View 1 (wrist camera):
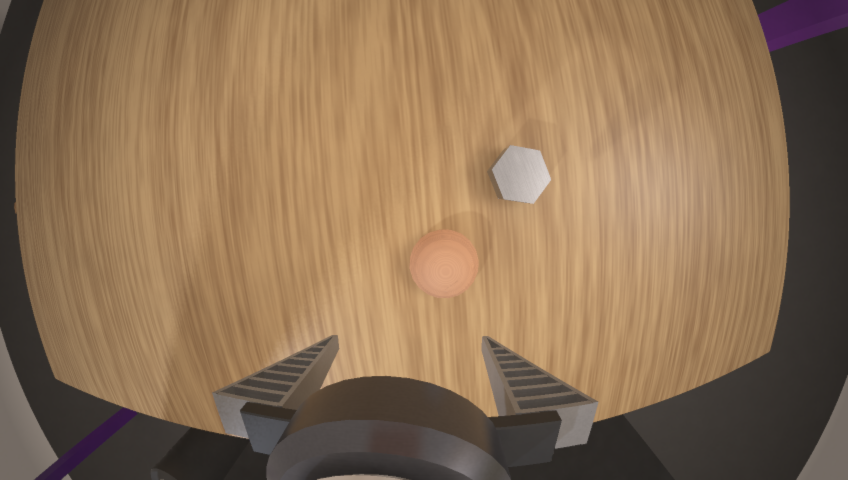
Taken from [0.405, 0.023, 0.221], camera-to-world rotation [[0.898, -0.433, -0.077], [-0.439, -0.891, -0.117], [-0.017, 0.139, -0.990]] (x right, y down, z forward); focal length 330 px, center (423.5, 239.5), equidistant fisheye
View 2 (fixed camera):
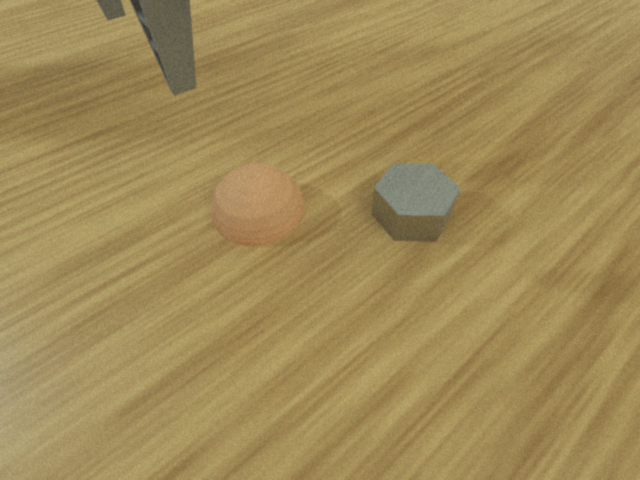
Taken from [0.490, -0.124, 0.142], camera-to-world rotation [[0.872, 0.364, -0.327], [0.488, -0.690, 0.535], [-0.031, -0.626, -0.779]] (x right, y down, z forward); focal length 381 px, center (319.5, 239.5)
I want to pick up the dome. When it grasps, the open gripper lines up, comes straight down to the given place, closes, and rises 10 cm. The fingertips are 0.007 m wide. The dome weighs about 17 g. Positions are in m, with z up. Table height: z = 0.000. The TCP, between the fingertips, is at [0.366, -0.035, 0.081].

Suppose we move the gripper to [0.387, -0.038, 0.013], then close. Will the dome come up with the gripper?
No

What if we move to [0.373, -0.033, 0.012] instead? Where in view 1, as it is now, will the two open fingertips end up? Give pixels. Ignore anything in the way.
[373, 292] and [475, 291]

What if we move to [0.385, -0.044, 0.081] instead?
[382, 343] and [525, 340]

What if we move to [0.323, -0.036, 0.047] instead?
[296, 343] and [405, 349]

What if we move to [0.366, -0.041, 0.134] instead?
[311, 418] and [509, 422]
